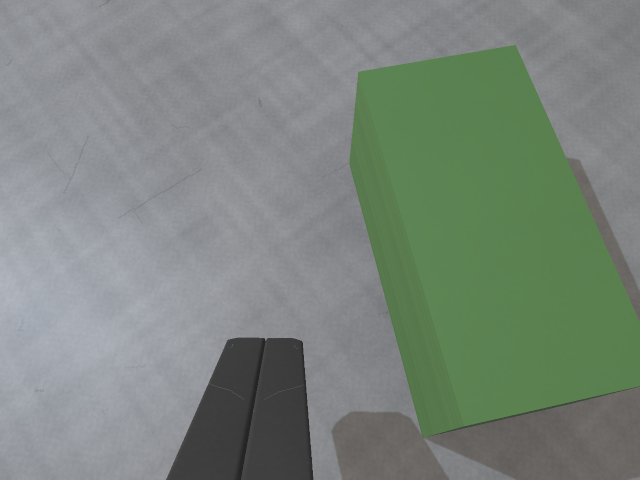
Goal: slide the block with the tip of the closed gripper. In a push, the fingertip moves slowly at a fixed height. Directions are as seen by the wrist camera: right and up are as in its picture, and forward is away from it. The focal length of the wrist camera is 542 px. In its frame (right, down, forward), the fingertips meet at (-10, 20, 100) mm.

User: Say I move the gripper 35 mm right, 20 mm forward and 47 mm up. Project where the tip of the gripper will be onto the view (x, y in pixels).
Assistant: (435, 117)

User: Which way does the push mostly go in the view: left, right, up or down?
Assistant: up

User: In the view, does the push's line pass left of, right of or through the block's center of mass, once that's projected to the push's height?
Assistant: Left of it

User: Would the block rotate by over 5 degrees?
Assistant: Yes.
